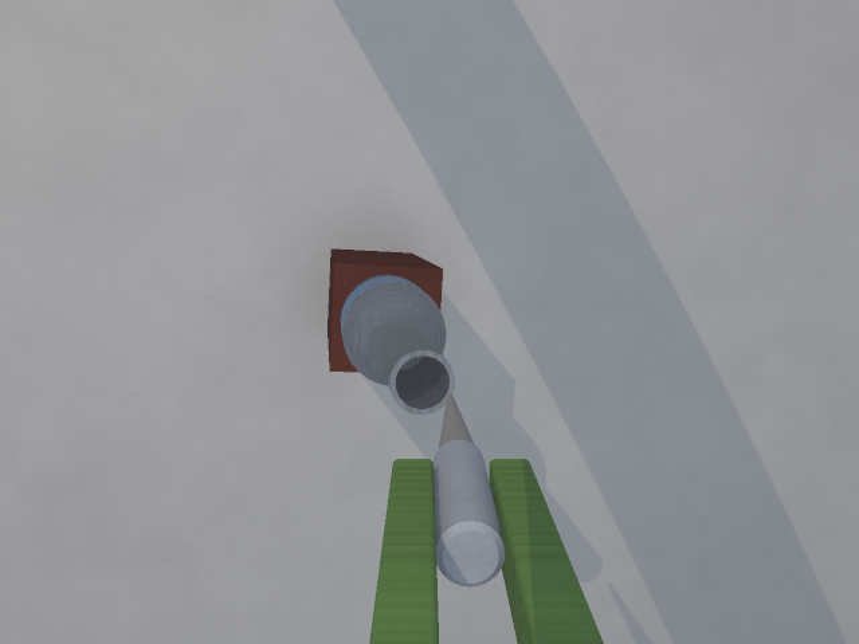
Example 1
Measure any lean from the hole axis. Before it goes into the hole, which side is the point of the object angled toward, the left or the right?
It's angled toward the right.

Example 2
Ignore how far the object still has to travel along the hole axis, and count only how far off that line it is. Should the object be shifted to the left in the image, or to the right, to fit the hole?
It should be shifted to the left.

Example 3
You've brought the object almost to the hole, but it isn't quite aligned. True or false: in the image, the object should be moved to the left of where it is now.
True

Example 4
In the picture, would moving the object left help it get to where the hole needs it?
Yes

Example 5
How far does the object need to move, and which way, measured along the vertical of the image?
1.0 mm toward the top

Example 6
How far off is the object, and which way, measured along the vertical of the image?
1.0 mm toward the bottom
